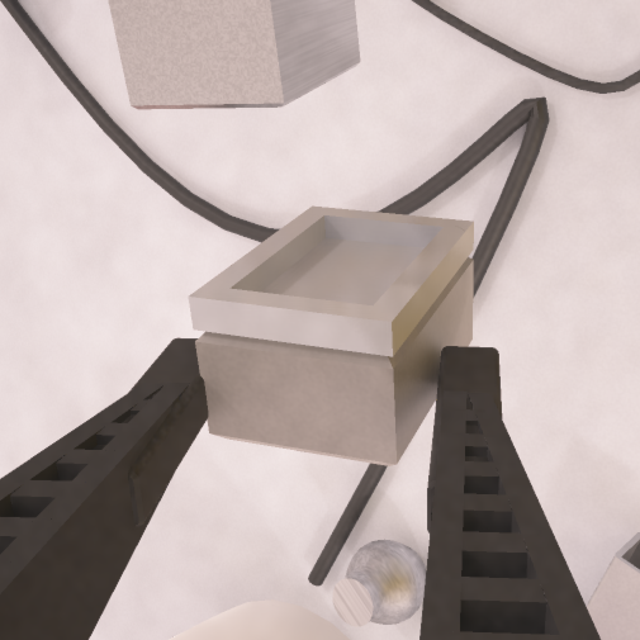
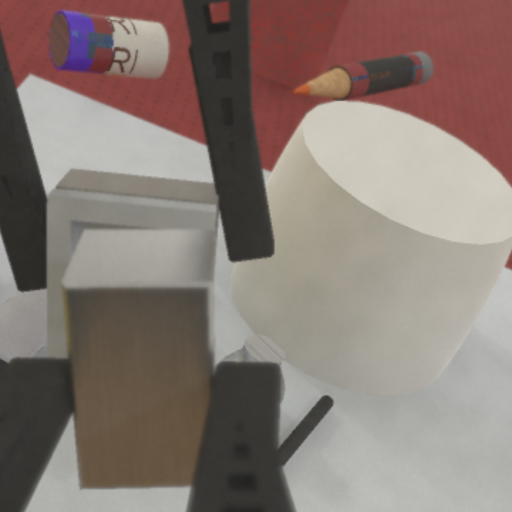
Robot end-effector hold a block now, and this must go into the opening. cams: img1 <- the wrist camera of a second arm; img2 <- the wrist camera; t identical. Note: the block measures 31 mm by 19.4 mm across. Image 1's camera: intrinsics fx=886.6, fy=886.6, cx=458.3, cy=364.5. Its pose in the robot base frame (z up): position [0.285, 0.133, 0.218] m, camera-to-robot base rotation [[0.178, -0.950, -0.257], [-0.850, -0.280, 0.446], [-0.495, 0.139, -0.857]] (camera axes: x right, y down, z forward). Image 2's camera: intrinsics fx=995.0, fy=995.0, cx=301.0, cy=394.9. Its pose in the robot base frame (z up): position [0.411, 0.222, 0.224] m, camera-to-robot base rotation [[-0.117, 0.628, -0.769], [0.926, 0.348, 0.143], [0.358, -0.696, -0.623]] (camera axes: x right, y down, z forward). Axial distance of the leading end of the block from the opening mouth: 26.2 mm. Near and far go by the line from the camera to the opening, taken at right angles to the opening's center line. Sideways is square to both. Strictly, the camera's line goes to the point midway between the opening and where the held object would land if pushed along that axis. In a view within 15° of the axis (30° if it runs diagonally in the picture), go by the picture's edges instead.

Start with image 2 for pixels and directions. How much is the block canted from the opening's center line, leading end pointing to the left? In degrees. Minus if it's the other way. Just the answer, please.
+3
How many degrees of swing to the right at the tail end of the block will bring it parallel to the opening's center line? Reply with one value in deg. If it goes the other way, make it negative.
-3
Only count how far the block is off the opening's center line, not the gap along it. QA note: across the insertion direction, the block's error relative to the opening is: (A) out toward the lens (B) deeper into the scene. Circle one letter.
A
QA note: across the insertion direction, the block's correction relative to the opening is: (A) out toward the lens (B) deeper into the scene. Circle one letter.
B
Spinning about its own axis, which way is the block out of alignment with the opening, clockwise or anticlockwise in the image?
It's out anticlockwise.
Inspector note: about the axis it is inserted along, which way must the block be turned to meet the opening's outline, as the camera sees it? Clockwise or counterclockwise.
clockwise
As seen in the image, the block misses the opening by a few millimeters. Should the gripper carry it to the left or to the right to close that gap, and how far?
To the left, 4.8 mm
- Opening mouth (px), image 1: (345, 255)
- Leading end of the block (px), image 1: (257, 85)
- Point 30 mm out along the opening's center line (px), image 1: (332, 48)
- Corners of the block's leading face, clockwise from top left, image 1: (138, 109), (238, 69), (356, 66), (281, 107)
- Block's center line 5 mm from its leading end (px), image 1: (251, 46)
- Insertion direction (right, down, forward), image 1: [0.00, 0.88, 0.47]
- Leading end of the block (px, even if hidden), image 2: (153, 324)
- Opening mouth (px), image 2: (127, 312)
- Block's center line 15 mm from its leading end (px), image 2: (147, 361)
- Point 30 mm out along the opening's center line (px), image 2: (101, 377)
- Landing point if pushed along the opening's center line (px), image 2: (170, 273)
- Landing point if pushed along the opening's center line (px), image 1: (276, 269)
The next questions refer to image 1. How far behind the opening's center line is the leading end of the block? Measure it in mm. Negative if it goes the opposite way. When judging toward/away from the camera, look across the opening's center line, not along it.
-4.3
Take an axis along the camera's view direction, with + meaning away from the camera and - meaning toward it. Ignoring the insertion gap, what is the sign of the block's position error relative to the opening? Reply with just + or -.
-
